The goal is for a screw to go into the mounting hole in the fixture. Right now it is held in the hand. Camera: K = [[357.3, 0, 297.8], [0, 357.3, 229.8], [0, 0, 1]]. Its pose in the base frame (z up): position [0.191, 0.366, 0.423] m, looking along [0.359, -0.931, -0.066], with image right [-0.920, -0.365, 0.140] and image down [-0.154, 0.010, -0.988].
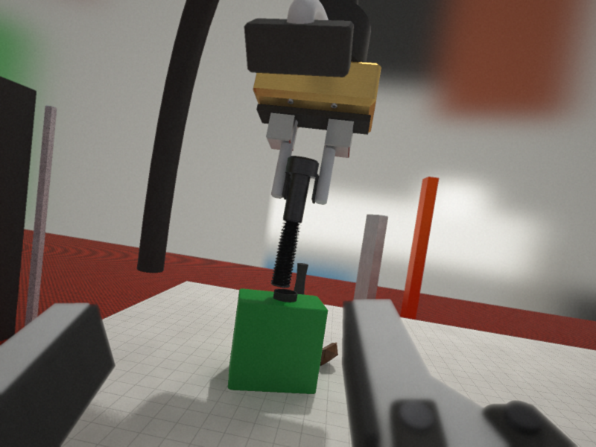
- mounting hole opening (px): [285, 291]
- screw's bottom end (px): [280, 285]
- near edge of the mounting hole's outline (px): [285, 294]
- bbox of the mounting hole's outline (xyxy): [275, 289, 296, 294]
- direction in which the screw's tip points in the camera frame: [-0.18, 0.98, 0.06]
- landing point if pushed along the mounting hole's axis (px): [279, 291]

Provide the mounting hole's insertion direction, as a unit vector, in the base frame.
[0.00, 0.00, -1.00]

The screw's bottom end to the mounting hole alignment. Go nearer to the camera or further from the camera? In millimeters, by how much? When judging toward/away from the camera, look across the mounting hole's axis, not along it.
Hard to tell from this view: probably between 7.0 mm nearer and 8.0 mm further. I'd look again from closer, or from another side.

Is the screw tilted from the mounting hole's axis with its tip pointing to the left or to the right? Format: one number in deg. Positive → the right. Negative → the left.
-3

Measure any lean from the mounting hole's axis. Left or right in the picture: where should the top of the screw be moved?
Left

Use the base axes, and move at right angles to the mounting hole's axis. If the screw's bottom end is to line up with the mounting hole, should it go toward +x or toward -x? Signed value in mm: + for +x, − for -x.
-3.9

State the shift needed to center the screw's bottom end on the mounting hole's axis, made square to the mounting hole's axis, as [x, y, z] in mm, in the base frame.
[-3.9, -4.0, 0.0]

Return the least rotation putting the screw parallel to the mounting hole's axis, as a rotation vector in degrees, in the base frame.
[-1, 2, 0]

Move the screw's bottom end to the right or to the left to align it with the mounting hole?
right

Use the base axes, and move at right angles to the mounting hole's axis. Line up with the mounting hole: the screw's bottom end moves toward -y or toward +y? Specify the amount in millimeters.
-y, 4.0 mm
